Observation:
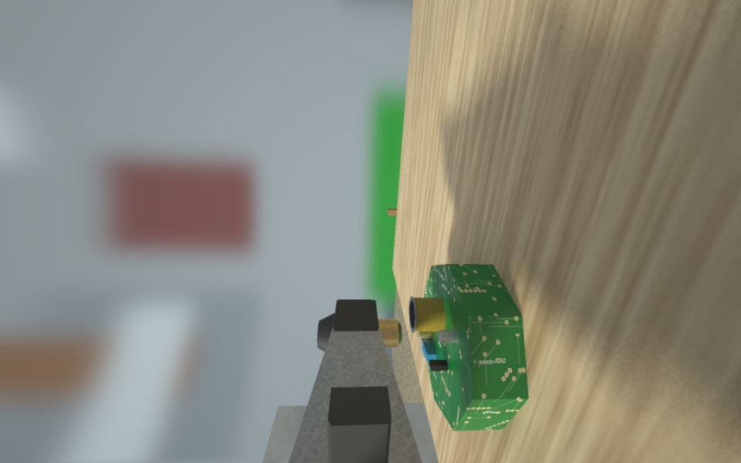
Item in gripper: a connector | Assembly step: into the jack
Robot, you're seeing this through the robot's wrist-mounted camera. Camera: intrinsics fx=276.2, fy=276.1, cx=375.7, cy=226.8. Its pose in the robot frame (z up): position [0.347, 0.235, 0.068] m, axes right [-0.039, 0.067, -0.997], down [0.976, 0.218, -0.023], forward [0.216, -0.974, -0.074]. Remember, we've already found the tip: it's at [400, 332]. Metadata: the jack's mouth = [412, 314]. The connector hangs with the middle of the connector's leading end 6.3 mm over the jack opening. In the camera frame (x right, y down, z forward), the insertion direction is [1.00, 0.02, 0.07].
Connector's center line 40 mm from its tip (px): [321, 333]
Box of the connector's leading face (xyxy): [398, 323, 402, 343]
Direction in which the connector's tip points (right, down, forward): [1.00, 0.02, 0.08]
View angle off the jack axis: 78°
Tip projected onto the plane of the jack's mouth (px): [412, 332]
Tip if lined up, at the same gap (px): [400, 314]

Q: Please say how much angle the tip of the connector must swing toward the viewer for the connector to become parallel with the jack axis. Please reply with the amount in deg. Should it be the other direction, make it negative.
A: 0

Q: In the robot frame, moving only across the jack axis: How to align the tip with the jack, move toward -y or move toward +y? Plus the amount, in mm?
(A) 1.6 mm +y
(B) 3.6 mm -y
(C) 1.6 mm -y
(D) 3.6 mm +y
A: B

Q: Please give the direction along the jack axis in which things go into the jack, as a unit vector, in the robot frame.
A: [0.00, 0.00, -1.00]

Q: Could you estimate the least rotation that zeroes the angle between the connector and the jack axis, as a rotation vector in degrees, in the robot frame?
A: [1, 0, 0]

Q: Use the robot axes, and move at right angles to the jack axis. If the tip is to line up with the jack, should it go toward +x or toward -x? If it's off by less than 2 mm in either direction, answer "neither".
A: -x
